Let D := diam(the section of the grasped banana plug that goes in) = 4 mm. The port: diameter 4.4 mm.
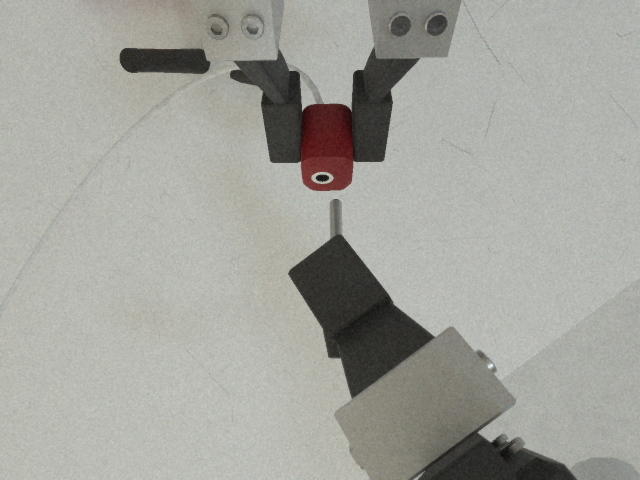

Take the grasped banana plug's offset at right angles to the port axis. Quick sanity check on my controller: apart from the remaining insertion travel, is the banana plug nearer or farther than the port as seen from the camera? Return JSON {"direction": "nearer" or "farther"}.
{"direction": "farther"}
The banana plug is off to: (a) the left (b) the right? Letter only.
b
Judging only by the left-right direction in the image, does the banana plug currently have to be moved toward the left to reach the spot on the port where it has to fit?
Yes
